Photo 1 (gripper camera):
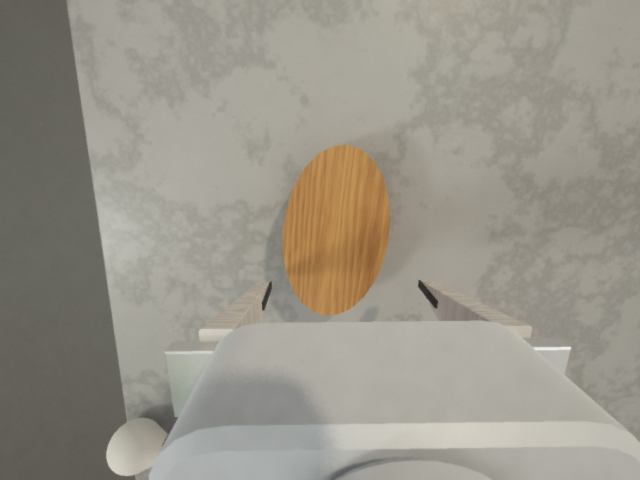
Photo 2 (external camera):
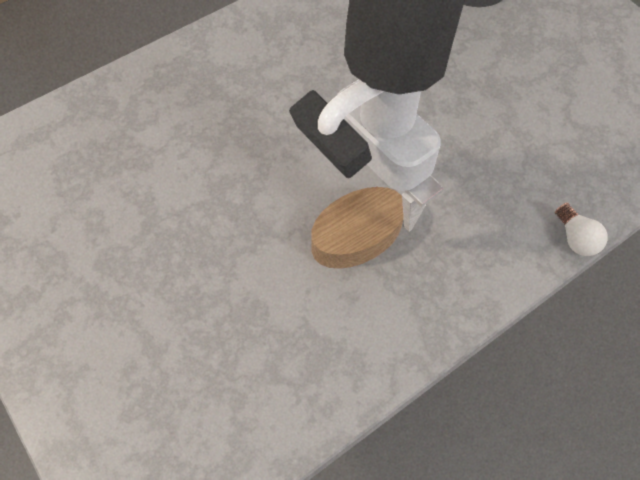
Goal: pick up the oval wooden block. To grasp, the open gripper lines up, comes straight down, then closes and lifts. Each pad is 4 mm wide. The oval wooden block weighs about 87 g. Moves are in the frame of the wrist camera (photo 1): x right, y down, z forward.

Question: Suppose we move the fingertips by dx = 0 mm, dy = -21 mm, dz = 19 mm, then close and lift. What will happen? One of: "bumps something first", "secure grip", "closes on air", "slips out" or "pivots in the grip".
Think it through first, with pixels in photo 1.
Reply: Open fingertips: (276, 246) and (407, 245)
Their height above the table: 18 mm
Way in: clear.
The fingers overlap it by 13 mm from their tips.
Width at the pads: 59 mm
Once gripped, the pads press on it about 5° from head-on.
Weight: about 87 g
Center of mass: (334, 230), 9 mm horizontally from the middle of where it's gripped
The pads can hold that.
Answer: secure grip

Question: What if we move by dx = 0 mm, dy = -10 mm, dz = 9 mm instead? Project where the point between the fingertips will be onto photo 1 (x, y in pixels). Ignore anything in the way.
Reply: (343, 263)

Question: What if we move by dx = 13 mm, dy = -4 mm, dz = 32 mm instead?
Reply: (361, 270)

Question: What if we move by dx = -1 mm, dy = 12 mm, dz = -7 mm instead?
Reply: (345, 309)
